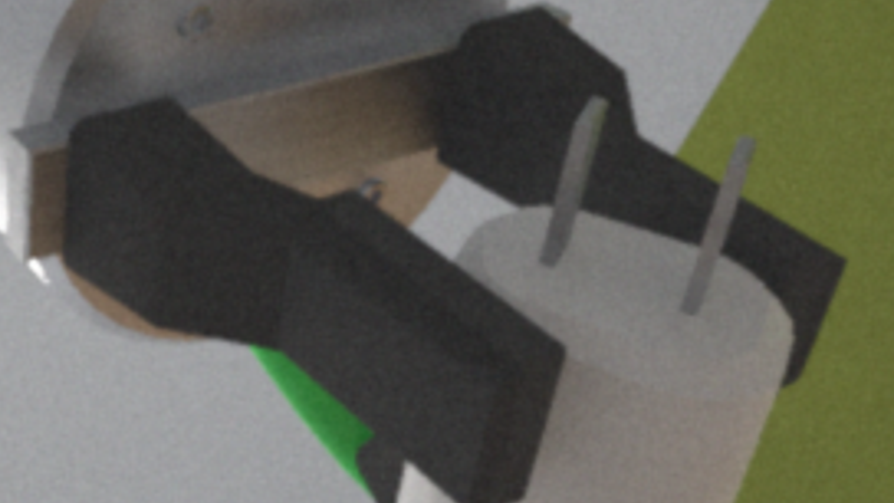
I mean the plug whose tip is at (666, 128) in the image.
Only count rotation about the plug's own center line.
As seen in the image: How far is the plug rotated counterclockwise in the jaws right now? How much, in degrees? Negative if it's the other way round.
29.2

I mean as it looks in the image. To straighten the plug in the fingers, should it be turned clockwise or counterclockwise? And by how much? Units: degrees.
clockwise, 29.2°

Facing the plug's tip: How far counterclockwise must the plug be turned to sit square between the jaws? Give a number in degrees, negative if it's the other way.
-29.2
